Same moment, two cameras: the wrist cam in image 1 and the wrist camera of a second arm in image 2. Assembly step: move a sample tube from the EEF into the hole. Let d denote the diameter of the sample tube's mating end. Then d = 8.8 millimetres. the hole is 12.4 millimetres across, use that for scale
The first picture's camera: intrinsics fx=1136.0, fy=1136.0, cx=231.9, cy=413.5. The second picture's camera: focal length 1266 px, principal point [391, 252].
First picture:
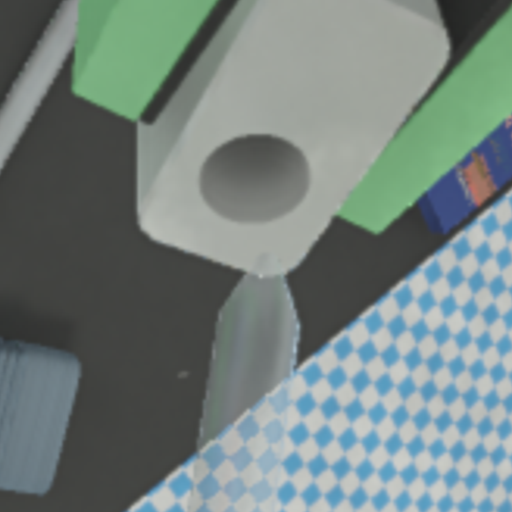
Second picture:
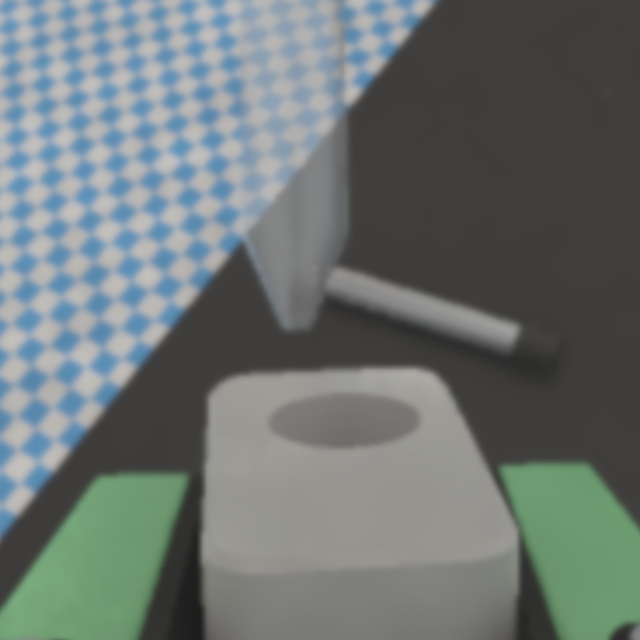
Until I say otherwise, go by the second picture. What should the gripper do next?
Swing the sample tube's tail end 22° toward the viewer, pivoting on its tip. Move the sample tube 3.8 mm to the right and 4.2 mm toward the viewer. Then push it straight in.
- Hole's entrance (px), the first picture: [255, 180]
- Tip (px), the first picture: [268, 257]
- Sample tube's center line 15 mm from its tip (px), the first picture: [250, 381]
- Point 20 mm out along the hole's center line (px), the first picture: [269, 309]
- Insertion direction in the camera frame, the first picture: [-0.06, -0.77, 0.64]
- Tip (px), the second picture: [296, 329]
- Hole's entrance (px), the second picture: [344, 419]
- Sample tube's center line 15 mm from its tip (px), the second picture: [294, 152]
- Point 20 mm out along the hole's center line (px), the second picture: [341, 174]
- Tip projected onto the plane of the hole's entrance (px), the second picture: [298, 402]
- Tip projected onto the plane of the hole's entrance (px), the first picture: [263, 218]
